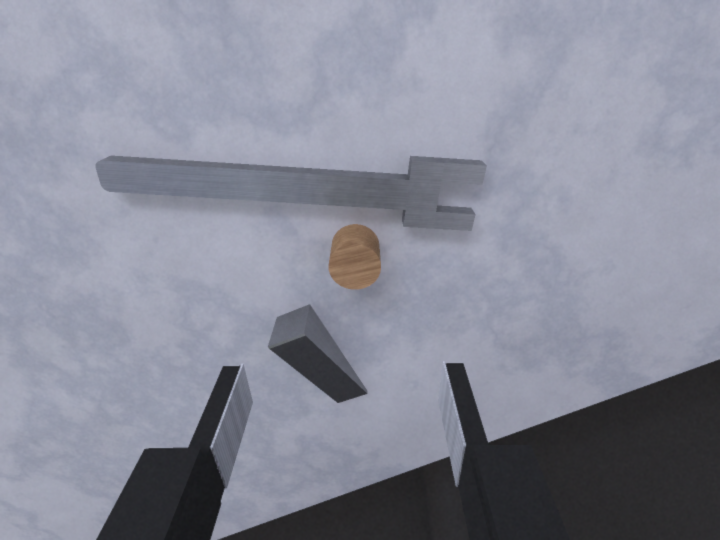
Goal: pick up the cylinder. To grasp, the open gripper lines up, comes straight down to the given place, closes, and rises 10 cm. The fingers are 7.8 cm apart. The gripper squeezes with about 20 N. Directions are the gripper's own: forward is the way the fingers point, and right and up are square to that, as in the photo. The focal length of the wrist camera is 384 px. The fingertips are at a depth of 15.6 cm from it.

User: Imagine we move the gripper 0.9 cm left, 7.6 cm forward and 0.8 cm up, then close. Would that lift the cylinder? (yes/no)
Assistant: no
